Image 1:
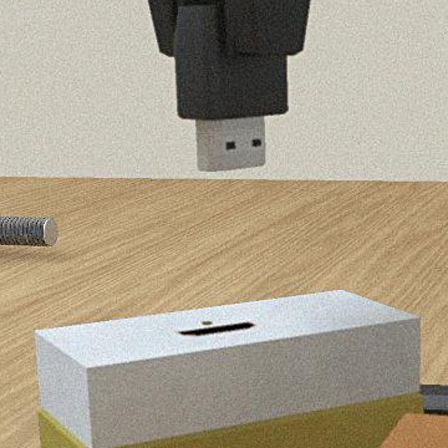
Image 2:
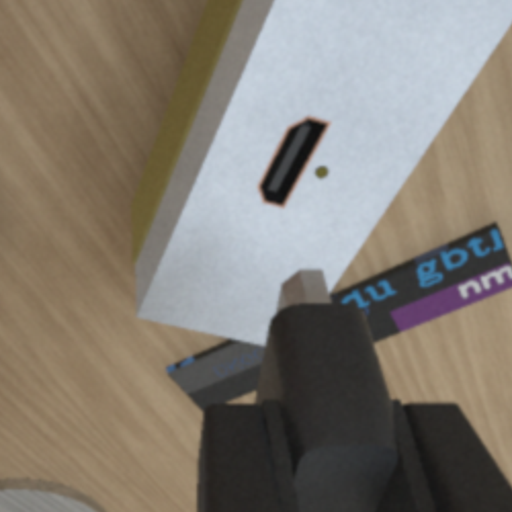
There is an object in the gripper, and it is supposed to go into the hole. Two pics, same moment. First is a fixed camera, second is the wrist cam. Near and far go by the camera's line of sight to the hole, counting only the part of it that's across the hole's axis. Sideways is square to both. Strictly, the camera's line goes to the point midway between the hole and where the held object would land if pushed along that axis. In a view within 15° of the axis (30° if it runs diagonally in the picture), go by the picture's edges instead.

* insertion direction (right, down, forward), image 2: [0.01, -0.75, 0.67]
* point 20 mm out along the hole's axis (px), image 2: [311, 246]
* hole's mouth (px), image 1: [218, 329]
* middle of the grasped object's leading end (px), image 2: [293, 311]
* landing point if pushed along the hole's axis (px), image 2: [263, 178]
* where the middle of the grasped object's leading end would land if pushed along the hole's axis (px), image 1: [241, 329]
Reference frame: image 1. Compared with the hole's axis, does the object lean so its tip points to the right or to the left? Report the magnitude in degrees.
0 degrees
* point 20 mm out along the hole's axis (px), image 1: [214, 221]
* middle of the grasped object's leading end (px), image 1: [235, 167]
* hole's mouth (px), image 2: [289, 162]
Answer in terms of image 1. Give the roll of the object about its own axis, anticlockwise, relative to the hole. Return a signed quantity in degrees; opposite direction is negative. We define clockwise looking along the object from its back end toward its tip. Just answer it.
17
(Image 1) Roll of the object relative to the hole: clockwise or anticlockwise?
anticlockwise
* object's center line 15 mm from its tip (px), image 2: [313, 403]
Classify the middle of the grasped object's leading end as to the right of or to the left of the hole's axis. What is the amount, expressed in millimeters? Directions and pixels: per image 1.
4.2 mm right
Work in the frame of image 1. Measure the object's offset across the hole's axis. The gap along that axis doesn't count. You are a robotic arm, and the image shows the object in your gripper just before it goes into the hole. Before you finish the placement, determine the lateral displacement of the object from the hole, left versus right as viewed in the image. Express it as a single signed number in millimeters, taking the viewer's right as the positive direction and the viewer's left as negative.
+4.2 mm
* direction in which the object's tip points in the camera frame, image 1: [0.02, 0.96, 0.27]
